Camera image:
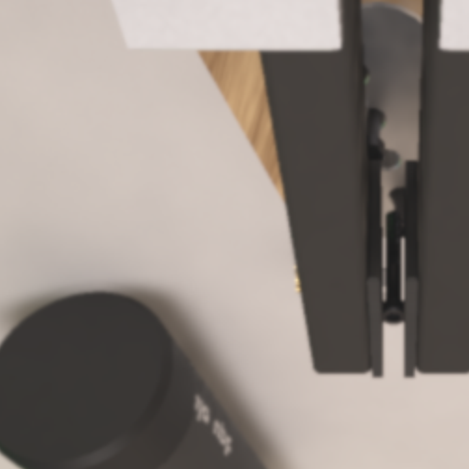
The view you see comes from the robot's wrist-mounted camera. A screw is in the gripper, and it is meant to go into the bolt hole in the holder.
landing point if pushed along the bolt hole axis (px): (393, 166)
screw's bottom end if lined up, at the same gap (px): (387, 210)
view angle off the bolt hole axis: 46°
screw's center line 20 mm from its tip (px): (393, 313)

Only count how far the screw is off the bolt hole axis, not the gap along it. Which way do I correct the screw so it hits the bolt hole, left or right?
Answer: left
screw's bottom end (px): (393, 215)

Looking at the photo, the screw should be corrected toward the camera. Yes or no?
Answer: Yes

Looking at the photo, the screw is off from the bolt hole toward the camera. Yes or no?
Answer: No
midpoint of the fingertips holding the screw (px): (393, 324)
